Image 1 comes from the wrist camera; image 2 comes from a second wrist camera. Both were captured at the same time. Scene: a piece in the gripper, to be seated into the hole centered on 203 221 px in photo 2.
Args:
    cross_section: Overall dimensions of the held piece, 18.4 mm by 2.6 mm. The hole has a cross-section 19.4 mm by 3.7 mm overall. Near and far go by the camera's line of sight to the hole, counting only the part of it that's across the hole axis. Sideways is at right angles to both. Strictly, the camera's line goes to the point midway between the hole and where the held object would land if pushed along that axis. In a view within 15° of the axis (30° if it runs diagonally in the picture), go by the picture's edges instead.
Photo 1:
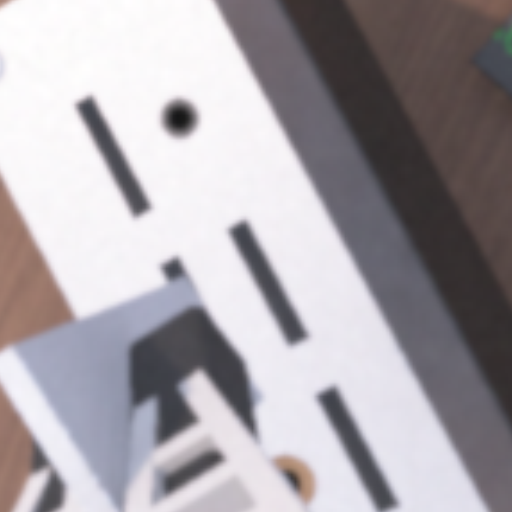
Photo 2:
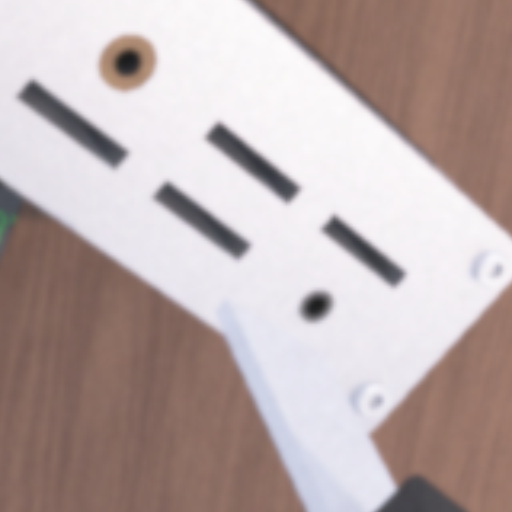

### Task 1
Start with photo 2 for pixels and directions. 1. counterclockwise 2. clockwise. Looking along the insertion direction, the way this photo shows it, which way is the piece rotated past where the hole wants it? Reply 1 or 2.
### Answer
1
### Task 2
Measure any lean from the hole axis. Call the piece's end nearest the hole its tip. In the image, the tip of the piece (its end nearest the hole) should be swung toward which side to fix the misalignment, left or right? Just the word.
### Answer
left
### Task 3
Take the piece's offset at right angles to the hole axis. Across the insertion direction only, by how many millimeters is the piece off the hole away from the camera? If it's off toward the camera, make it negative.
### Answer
-3.5 mm
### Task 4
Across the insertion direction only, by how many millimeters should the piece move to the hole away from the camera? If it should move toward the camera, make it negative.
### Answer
+3.5 mm
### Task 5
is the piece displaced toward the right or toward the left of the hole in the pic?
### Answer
toward the left
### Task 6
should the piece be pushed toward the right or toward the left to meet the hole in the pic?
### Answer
toward the right
